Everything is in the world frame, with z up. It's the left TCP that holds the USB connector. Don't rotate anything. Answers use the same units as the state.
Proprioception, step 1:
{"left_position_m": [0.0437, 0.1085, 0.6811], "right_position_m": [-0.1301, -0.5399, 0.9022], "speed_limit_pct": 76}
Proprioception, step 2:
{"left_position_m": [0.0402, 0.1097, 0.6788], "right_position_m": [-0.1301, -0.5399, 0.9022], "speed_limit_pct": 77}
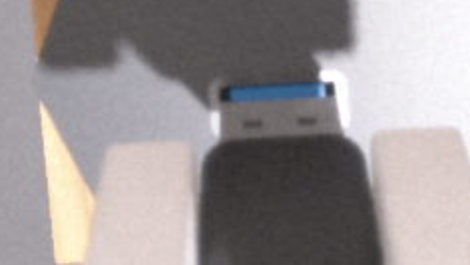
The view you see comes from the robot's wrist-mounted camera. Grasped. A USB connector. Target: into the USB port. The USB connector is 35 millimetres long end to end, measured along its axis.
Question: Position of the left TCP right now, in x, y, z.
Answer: [0.0402, 0.1097, 0.6788]
